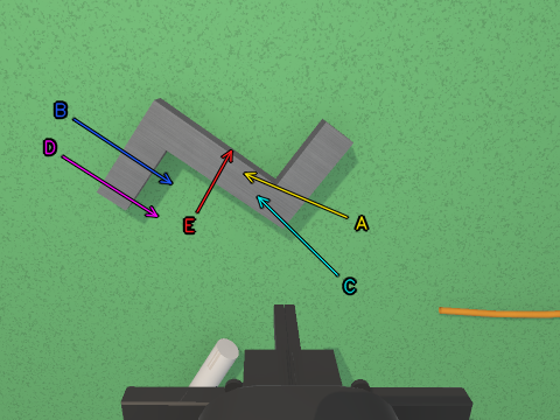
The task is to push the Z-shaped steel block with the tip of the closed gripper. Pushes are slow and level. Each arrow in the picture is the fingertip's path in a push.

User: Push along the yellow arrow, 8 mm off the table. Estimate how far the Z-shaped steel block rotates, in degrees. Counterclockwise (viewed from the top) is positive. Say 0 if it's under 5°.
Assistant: 0

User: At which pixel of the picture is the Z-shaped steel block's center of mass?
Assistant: (223, 165)

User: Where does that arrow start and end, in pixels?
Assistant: From (347, 217) to (245, 173)
